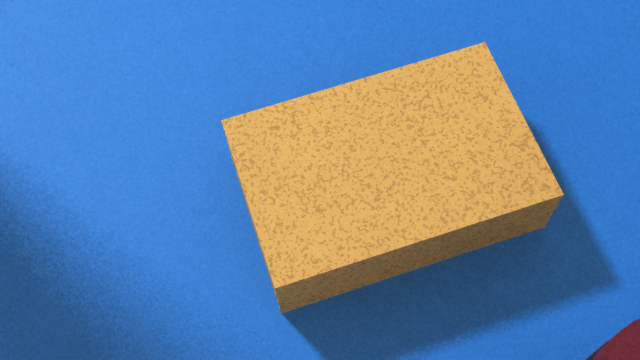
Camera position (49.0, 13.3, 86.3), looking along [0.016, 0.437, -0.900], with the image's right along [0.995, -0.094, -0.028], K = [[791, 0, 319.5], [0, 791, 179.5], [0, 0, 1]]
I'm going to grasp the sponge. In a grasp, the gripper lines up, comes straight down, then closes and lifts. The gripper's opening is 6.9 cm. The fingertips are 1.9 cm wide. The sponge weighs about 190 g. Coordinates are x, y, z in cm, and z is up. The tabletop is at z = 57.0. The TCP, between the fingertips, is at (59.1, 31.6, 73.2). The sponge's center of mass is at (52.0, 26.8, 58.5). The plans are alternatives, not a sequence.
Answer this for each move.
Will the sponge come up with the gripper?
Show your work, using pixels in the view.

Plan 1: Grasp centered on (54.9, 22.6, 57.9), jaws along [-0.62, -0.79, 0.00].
Open fingertips: (429, 352) and (515, 203)
Their height above the table: 0.9 cm
Way in: a finger hits the sponge at (504, 166).
Answer: No

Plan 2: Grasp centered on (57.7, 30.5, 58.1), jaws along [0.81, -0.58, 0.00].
Open fingertips: (433, 53) and (586, 122)
Their height above the table: 1.1 cm
Way in: clear.
The fingers overlap it by 2.0 cm from their tips.
They only catch its edge, so the first finger pushes it aside.
Answer: No
